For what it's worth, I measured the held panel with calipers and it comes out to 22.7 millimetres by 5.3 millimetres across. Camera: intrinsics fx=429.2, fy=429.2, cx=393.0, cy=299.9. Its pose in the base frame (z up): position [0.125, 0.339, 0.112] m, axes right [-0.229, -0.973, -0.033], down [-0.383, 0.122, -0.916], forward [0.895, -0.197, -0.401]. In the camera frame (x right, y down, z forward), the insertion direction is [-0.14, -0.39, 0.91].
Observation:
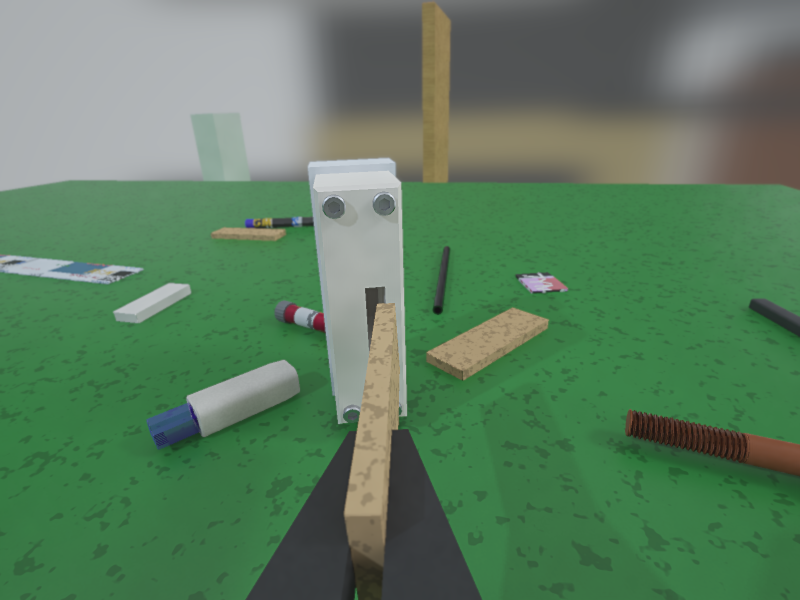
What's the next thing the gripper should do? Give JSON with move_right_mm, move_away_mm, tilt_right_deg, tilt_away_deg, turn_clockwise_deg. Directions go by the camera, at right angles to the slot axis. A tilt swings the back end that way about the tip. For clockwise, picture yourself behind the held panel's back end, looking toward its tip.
{"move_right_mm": -2.5, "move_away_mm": -0.4, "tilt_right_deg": 9, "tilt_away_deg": 1, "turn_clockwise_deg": 2}
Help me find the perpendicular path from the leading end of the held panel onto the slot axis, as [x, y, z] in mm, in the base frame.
[0.2, 2.5, -0.1]
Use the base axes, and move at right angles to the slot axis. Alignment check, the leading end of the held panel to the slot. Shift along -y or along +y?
+y
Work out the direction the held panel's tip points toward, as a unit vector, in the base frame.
[0.97, -0.26, 0.01]
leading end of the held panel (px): x=388, y=336
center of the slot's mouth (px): x=376, y=320
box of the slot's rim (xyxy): [364, 286, 388, 353]
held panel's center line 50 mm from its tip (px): x=378, y=458
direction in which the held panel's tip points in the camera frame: [0.03, -0.41, 0.91]
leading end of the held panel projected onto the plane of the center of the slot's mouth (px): x=384, y=320
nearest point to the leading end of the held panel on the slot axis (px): x=380, y=337
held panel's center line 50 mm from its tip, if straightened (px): x=420, y=455
